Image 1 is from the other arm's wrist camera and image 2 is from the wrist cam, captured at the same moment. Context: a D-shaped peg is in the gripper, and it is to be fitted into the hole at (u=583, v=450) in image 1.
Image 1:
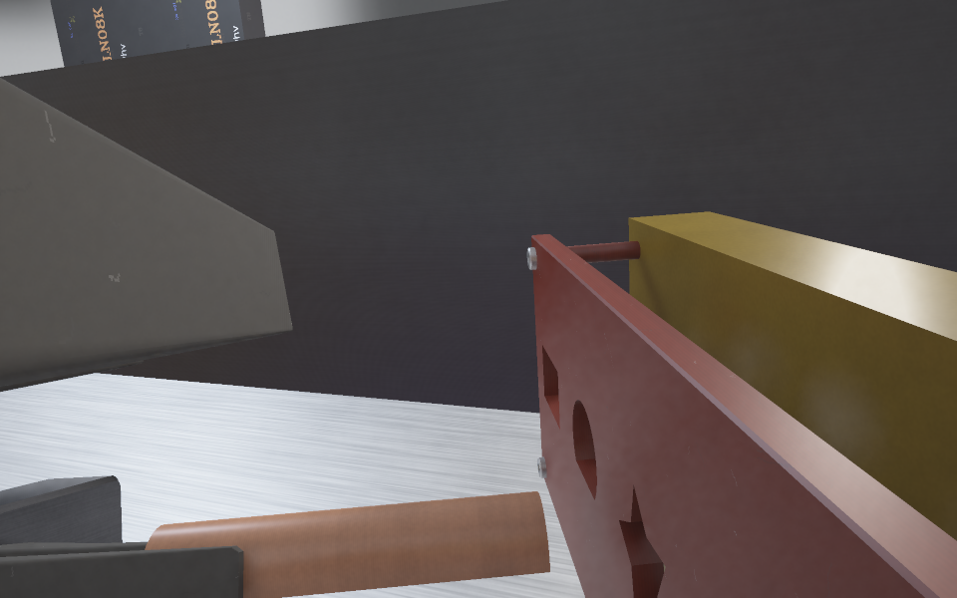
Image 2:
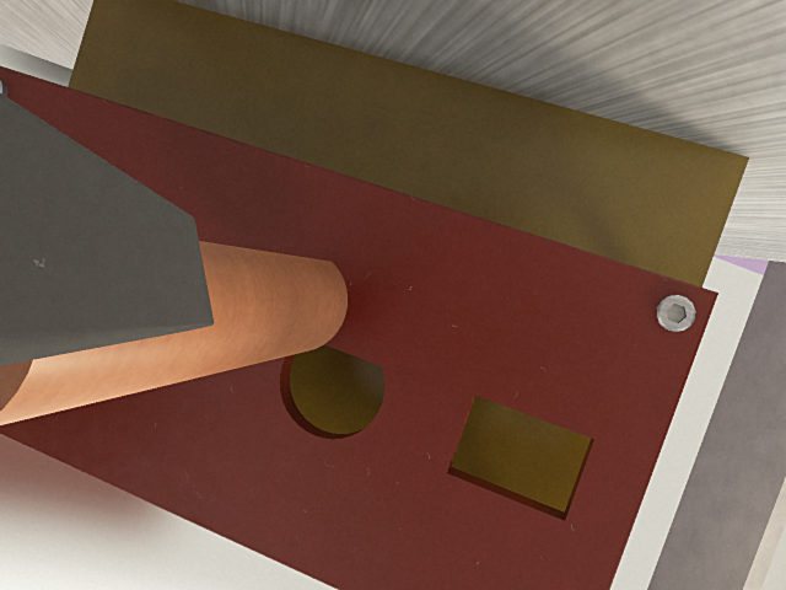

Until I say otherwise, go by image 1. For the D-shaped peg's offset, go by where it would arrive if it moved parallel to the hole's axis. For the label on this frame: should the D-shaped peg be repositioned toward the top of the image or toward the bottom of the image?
Top
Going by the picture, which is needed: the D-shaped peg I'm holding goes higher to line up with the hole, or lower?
higher
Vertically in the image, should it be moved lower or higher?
Higher
